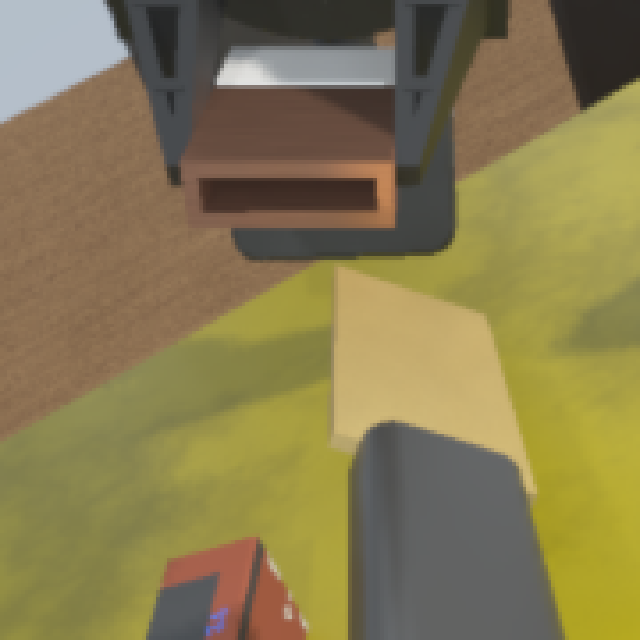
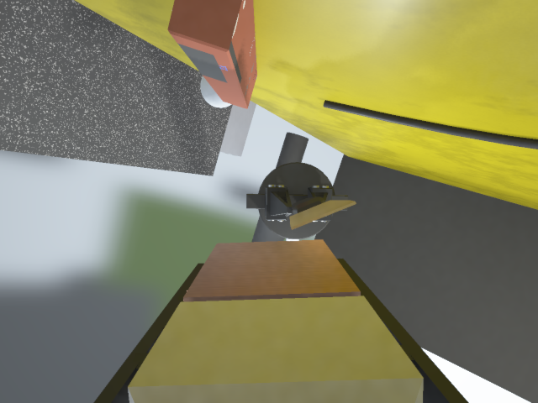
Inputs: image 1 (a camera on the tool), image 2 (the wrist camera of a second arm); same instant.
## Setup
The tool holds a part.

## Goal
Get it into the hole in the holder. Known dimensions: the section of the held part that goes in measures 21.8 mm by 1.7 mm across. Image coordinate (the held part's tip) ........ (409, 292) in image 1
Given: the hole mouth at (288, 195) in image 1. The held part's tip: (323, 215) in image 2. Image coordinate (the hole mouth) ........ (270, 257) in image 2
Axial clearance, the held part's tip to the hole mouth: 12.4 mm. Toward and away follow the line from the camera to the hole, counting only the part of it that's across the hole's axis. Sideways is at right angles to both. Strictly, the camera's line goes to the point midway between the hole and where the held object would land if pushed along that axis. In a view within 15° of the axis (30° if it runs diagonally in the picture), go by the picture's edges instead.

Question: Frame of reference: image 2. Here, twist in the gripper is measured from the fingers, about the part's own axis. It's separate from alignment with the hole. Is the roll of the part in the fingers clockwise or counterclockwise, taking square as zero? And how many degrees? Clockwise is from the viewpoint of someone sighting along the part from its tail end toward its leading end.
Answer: 23° clockwise
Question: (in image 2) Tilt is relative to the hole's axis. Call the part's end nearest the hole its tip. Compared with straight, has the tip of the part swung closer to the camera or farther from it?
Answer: closer
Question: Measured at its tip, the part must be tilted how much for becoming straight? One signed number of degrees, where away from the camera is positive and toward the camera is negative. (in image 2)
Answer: +8°
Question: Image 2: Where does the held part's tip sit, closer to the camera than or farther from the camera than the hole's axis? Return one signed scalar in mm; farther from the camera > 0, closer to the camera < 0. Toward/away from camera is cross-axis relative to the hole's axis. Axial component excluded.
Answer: -2.4
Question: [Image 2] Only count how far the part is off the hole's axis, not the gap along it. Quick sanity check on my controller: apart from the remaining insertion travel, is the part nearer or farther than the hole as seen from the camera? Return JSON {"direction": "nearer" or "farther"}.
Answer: {"direction": "nearer"}
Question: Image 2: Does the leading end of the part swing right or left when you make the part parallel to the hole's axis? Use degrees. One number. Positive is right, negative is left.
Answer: 1
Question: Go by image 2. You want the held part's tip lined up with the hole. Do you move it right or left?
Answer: Left
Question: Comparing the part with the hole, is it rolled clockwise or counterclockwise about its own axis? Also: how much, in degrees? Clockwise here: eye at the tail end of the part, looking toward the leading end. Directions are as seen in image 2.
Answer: 21° clockwise
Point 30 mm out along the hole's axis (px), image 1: (266, 282)
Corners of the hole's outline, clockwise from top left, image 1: (197, 177), (377, 177), (378, 211), (201, 212)
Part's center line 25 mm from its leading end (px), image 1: (418, 355)
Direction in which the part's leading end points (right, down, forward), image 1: [-0.07, -0.50, 0.86]
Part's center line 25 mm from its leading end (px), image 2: (316, 212)
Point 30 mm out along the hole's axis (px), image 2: (269, 234)
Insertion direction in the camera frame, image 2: [-0.01, 0.14, -0.99]
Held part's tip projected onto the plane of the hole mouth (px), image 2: (331, 223)
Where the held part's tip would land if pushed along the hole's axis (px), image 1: (411, 257)
